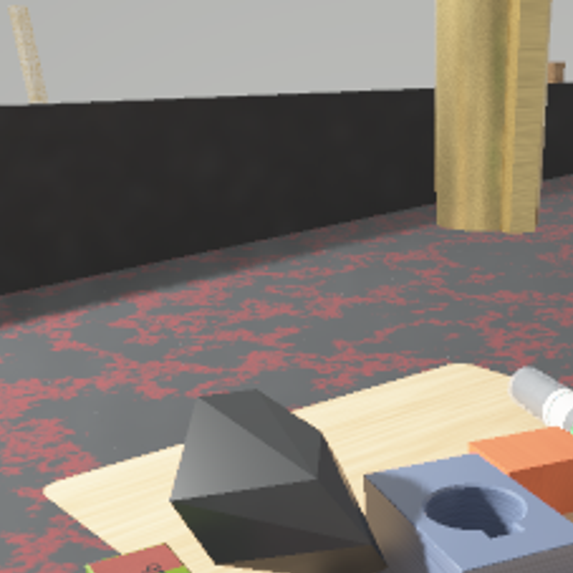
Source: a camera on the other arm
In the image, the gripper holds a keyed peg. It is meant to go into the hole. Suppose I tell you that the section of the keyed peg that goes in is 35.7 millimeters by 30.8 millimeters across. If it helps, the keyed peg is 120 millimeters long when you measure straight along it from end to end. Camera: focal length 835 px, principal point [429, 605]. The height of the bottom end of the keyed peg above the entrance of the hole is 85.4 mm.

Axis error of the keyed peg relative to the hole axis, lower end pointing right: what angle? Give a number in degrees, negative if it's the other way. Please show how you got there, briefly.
Lower end at [487, 222]
50 mm back along its center line: [493, 19]
If it were straight, that would be at [493, 19]
The difference has a component of 0.1 px left
At about 3.74 px/mm, that's 0.1 / 3.74 = 0.0 mm
Its upper end leans asin(0.0 / 50) = 0° that way
=> 0

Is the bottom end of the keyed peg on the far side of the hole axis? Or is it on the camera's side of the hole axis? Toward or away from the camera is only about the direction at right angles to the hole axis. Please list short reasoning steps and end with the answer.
Lower end at [487, 222], hole at [474, 505]
Gap along the axis ≈ 85.4 mm
Pushed straight in, it lands at [479, 483]
Its miss has a component of 22.4 px away from the camera
Scale that way ≈ 1.24 px/mm
Offset = 22.4 / 1.24 = 18.1 mm
=> Far side
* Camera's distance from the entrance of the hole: 28.5 cm
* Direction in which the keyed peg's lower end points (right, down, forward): [0.01, 0.84, 0.54]
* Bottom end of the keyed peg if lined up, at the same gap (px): [481, 232]
